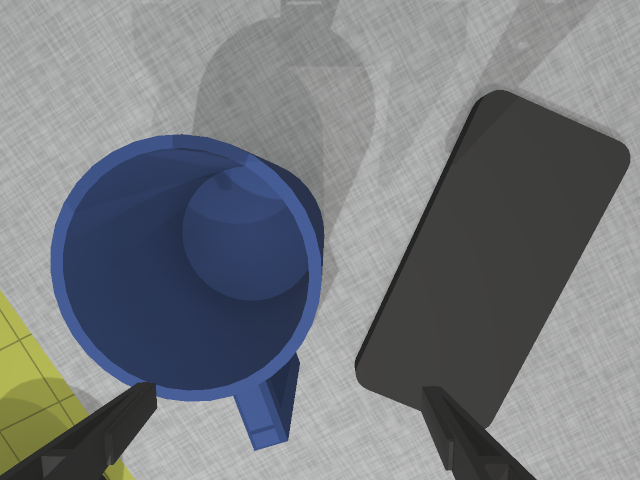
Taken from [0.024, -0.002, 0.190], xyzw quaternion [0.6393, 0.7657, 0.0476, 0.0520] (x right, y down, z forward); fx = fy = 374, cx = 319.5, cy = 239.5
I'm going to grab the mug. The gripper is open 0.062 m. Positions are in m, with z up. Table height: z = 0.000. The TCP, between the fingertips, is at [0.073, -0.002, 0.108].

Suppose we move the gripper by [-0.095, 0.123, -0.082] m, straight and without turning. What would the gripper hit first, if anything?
The mug

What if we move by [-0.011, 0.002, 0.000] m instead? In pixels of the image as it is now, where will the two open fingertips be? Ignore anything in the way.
[172, 352] and [441, 355]

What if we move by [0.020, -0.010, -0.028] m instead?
[158, 399] and [354, 402]

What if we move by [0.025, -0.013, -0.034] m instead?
[157, 401] and [342, 403]

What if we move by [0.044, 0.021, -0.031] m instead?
[244, 475] and [431, 478]
